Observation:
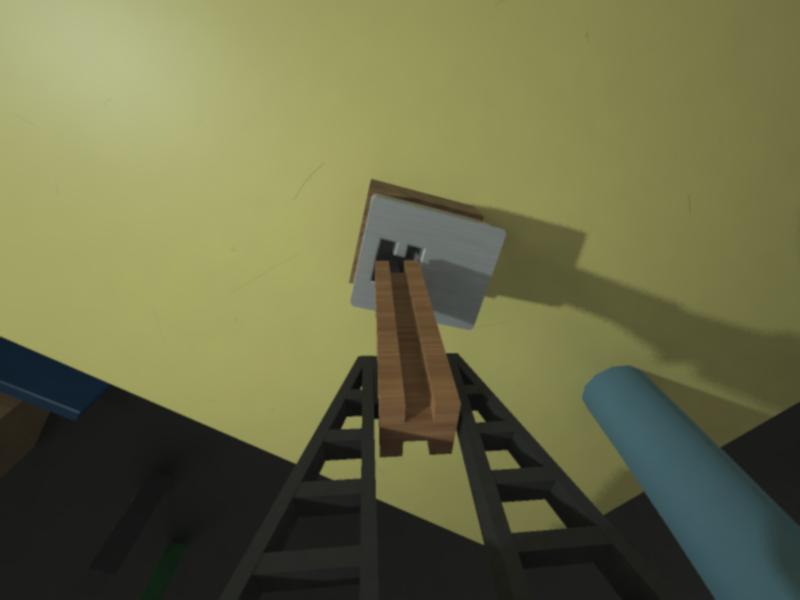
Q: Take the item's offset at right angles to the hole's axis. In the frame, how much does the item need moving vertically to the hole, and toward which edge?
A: 4.9 mm, toward the top edge
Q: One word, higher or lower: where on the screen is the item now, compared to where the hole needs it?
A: lower
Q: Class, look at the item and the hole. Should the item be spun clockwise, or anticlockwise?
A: clockwise
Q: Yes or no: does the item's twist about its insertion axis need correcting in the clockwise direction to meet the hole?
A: Yes
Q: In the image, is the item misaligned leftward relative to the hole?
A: Yes
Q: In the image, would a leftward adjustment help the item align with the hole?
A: No
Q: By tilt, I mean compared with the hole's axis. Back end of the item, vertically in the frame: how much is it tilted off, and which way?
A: 12°, down
